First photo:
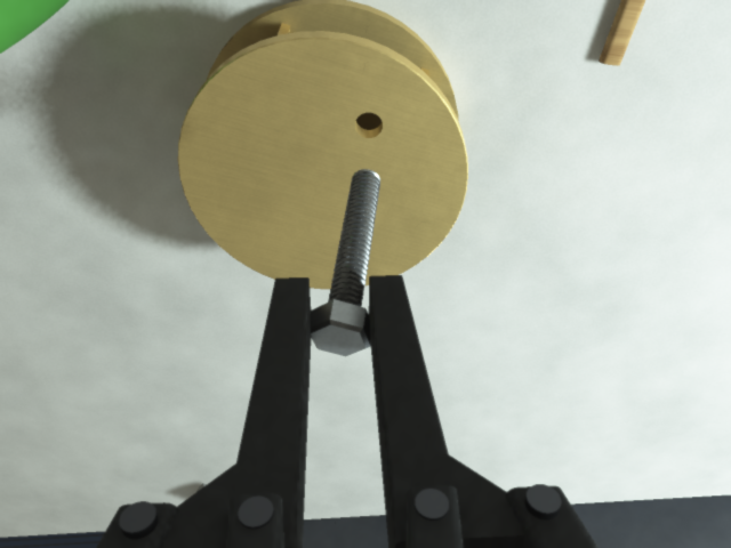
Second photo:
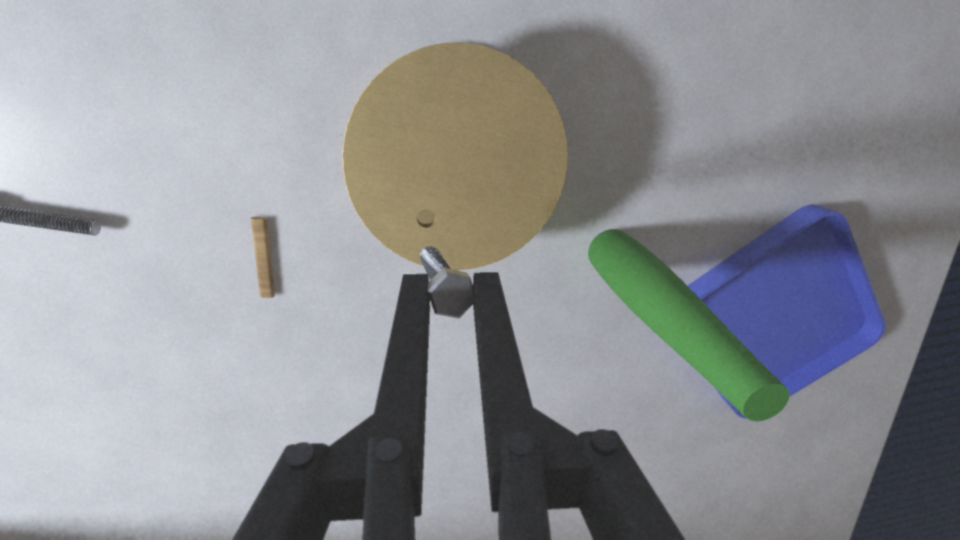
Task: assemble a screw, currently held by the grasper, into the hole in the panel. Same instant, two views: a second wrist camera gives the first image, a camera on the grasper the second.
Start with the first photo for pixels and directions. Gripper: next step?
Swing the screw's tail end 5° to the right and 11° nearer to the camera, pivoting on its leading end. Move the screw 2.6 mm further from the camera. Then slide it straight in.
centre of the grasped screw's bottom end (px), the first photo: (366, 179)
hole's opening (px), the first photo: (368, 125)
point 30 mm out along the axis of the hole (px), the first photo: (367, 174)
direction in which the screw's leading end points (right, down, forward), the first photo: [0.11, -0.78, 0.62]
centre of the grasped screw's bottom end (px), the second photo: (429, 255)
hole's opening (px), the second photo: (426, 218)
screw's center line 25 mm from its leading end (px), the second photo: (439, 272)
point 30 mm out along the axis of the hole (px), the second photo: (428, 243)
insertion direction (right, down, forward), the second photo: [-0.13, -0.44, 0.89]
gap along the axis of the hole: 36.5 mm
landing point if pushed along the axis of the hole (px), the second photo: (426, 223)
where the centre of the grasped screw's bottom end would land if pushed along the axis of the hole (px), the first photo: (368, 118)
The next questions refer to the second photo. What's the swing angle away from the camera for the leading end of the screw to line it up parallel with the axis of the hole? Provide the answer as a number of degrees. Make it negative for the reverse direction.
-10
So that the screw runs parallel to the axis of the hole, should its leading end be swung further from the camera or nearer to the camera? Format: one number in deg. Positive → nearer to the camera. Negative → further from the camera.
10
